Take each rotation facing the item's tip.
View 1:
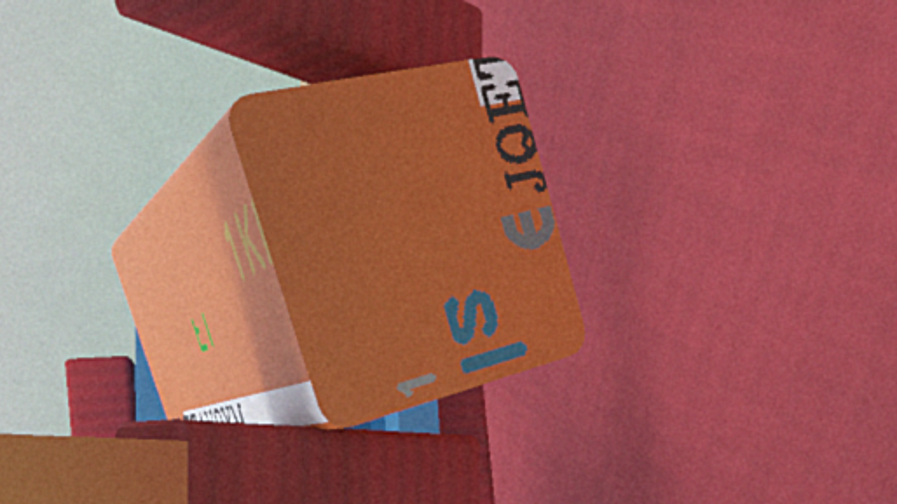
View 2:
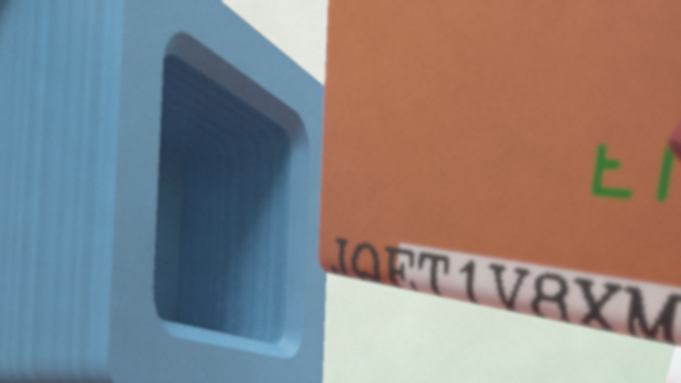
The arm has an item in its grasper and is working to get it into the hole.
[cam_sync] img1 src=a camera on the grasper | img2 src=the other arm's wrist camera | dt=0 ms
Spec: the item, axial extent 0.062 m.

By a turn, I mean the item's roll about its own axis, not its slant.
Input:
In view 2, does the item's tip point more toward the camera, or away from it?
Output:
Away
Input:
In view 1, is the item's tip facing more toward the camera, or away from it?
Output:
Away
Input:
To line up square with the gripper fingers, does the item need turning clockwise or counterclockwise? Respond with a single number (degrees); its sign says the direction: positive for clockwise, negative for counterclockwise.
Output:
-19
